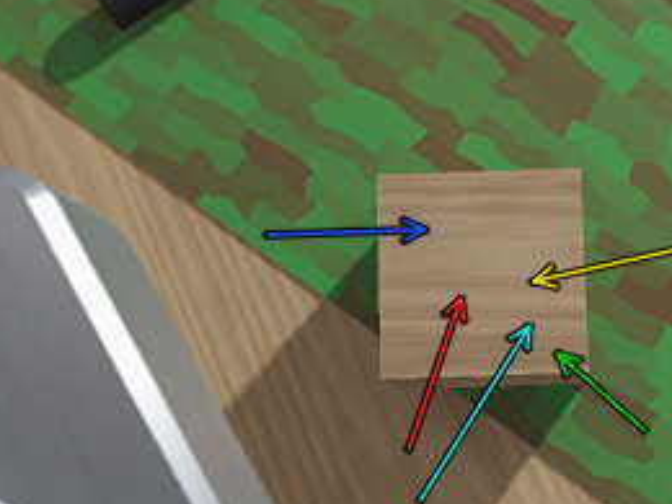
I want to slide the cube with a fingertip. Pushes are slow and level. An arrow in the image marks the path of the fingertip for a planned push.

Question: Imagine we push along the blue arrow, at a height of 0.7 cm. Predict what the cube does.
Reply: It slides, and turns clockwise by about 15° (seen from above).
